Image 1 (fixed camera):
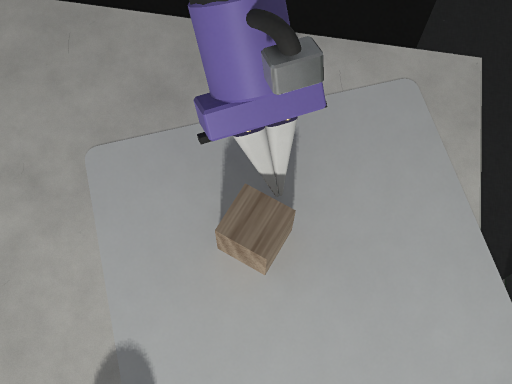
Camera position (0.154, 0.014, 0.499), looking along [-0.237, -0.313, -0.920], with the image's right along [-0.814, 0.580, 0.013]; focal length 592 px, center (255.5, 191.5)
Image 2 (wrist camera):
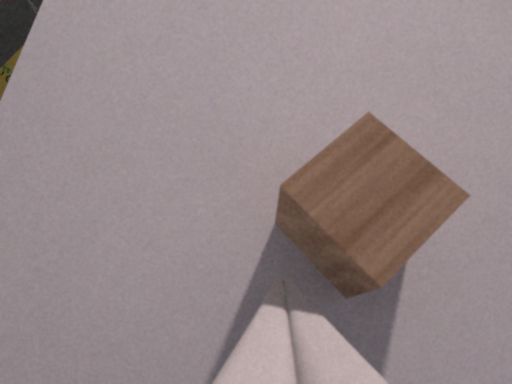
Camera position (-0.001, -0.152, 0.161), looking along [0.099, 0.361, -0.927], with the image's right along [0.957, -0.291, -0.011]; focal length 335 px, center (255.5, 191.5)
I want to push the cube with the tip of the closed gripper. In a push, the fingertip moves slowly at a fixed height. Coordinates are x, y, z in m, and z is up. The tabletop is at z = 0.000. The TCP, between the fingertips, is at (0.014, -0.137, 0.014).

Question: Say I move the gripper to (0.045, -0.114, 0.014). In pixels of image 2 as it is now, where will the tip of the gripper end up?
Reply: (331, 210)

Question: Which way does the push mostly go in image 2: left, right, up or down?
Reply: up

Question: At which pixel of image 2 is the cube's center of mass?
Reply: (356, 211)

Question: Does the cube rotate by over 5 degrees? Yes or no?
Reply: Yes
